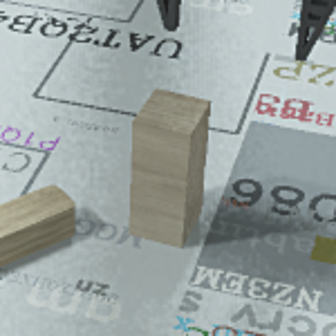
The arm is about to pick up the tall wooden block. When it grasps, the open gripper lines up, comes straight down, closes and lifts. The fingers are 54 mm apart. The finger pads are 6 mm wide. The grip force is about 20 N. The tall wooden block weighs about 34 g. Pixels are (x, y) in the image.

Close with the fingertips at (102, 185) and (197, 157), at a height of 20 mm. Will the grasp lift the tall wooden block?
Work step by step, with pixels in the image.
Way in: clear.
The fingers overlap it by 47 mm from their tips.
They meet a corner or a slope.
That's too steep for friction to hold.
Answer: No
